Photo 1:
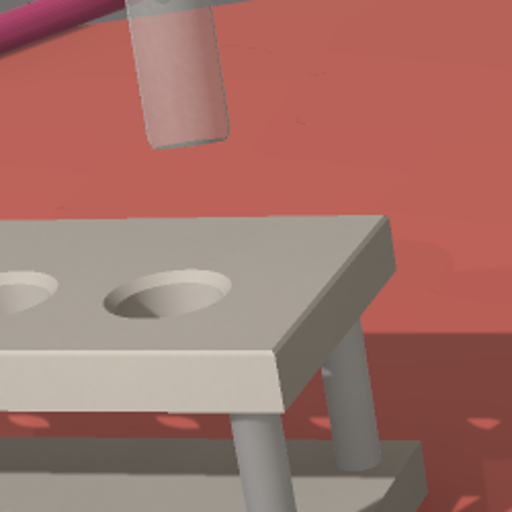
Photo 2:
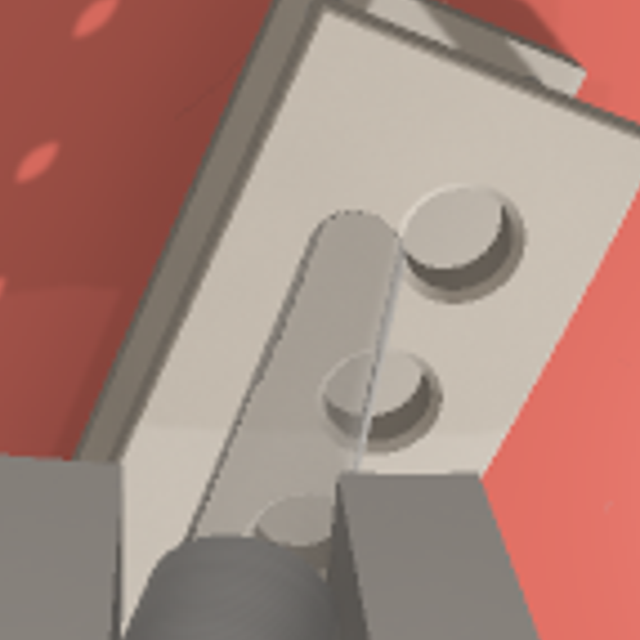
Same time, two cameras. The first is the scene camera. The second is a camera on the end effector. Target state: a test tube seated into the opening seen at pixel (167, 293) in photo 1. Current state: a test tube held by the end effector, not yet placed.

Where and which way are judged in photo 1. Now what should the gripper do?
Tilt the test tube's tail end 13.5° closer to the camera, pivoting on its tip. Shift the test tube 5.0 mm left and 11.4 mm closer to the camera. Then guide it straight in.
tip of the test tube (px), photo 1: (190, 143)
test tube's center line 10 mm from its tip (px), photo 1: (175, 44)
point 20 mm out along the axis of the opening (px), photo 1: (131, 101)
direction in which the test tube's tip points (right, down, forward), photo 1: [0.12, 0.95, 0.29]
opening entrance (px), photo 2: (460, 244)
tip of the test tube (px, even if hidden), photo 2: (357, 252)
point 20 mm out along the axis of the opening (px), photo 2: (505, 339)
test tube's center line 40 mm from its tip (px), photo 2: (274, 511)
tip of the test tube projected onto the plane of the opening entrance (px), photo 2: (343, 203)
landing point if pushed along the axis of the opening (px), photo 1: (209, 248)
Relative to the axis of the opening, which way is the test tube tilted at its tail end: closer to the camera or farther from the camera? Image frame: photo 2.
closer
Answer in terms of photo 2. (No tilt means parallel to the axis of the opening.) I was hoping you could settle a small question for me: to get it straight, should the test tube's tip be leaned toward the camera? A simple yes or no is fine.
Yes
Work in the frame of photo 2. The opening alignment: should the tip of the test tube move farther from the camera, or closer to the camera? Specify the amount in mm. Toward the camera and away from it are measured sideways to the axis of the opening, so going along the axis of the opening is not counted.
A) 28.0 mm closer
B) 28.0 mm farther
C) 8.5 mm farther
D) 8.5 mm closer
C
